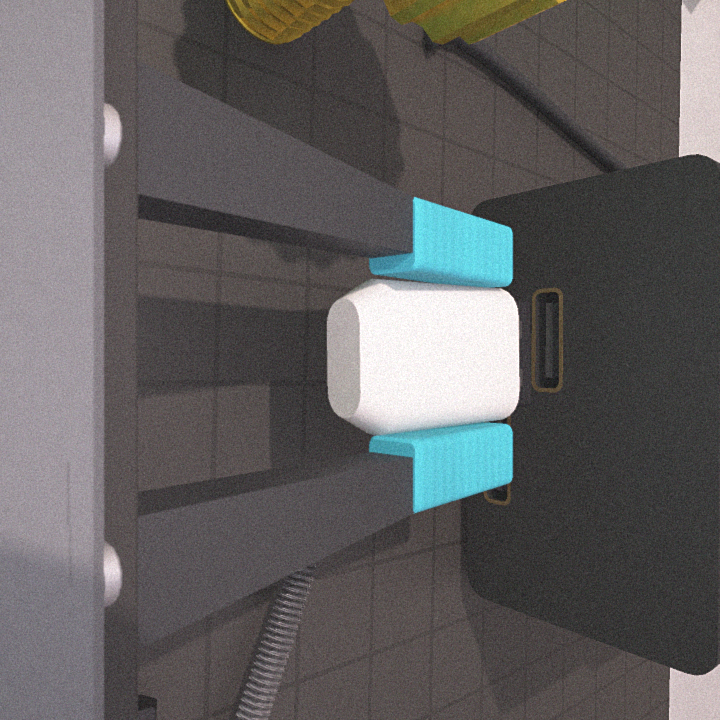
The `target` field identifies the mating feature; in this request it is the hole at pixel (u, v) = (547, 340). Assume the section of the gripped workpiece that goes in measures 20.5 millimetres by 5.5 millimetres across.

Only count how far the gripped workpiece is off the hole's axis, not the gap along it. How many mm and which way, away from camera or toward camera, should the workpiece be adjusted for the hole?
4.2 mm away from the camera.

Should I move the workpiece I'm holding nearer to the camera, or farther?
I should move it farther.

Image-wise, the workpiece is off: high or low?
Low

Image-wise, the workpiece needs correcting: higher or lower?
Higher

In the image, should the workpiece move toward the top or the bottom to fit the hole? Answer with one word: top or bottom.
top

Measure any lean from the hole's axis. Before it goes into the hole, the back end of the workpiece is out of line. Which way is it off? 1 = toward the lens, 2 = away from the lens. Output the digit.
2
